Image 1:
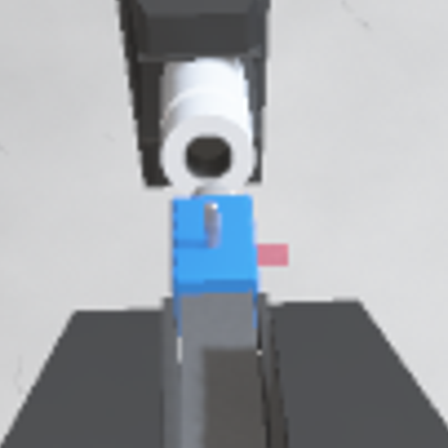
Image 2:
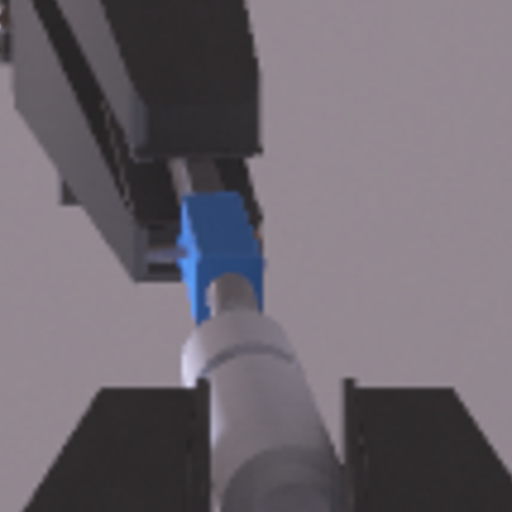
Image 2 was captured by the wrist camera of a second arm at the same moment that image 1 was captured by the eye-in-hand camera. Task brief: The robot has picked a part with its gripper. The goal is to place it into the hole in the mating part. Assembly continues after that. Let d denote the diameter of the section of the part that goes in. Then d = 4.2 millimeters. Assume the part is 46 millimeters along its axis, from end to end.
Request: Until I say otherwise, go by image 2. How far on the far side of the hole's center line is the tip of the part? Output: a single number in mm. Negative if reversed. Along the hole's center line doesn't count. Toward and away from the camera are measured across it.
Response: 0.5

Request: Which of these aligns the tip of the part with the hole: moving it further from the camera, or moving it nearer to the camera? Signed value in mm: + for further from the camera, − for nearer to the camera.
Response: -0.5
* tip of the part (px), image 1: (211, 201)
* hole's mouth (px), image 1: (208, 157)
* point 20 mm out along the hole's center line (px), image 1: (213, 245)
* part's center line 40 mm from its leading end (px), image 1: (223, 441)
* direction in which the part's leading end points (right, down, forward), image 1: [0.06, -0.29, 0.96]
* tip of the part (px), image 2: (237, 319)
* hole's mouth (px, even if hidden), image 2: (237, 361)
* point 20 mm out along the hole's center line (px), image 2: (204, 263)
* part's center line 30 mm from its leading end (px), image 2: (199, 190)
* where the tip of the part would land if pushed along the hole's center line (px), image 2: (252, 361)
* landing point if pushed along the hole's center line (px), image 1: (209, 169)
